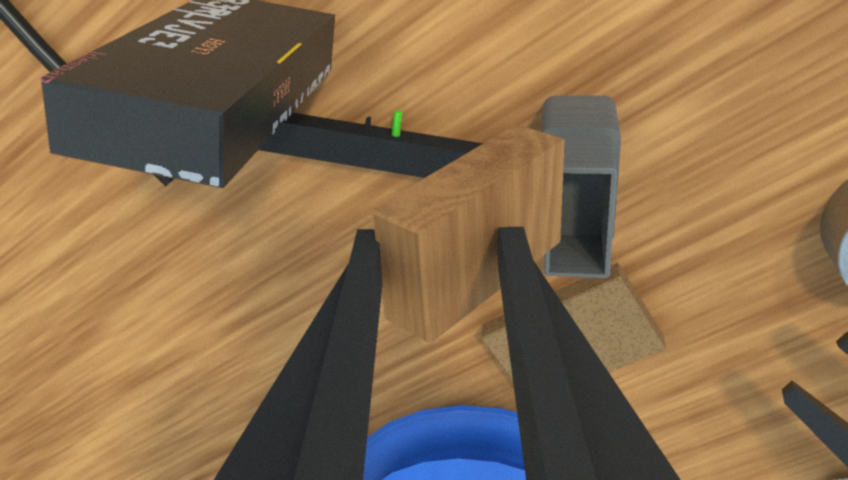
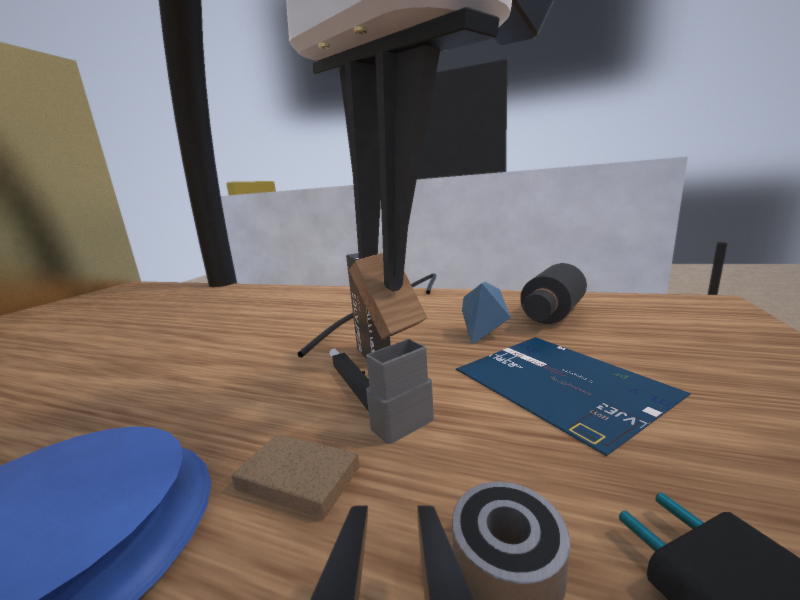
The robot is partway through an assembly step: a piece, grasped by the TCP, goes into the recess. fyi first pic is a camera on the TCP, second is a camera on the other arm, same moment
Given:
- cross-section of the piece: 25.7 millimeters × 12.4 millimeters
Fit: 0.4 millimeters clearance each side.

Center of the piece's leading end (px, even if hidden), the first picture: [540, 183]
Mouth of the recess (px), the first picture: [579, 225]
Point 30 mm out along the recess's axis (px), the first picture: [580, 294]
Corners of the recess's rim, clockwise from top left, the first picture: [551, 172], [611, 173], [604, 274], [549, 272]
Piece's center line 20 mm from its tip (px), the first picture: [483, 221]
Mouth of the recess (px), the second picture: [396, 350]
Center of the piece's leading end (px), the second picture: [405, 329]
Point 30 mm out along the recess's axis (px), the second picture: [391, 296]
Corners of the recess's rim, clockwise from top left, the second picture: [368, 354], [408, 339], [423, 346], [382, 363]
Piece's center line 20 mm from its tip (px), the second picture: [389, 297]
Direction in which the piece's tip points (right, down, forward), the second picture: [0.44, 0.89, -0.15]
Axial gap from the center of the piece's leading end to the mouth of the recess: 5.6 mm
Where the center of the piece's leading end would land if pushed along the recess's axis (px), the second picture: [405, 338]
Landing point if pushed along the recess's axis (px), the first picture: [540, 173]

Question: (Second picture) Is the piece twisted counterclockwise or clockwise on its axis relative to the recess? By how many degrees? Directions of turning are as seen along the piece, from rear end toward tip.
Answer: 1.7° clockwise

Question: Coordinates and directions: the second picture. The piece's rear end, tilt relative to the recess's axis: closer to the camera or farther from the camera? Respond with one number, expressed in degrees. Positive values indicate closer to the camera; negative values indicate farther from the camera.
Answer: -26.4

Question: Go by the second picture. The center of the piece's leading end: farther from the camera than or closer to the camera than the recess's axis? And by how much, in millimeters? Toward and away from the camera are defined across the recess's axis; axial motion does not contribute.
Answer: 15.0 mm farther

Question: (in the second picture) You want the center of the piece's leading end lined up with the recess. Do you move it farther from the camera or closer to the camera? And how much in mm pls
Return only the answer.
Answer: 15.0 mm closer

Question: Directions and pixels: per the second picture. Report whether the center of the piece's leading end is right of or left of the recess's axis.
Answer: Right

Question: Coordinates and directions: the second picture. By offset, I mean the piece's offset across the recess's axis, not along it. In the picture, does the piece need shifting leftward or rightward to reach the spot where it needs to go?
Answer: It needs shifting leftward.

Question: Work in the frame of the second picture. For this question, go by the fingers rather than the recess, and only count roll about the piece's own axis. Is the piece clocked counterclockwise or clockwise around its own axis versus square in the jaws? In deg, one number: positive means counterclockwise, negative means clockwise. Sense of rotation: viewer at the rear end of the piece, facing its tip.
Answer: 2.9

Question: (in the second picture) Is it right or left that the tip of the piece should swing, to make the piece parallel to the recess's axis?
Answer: Left

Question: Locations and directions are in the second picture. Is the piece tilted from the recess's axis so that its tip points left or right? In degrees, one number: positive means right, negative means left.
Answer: 21.4
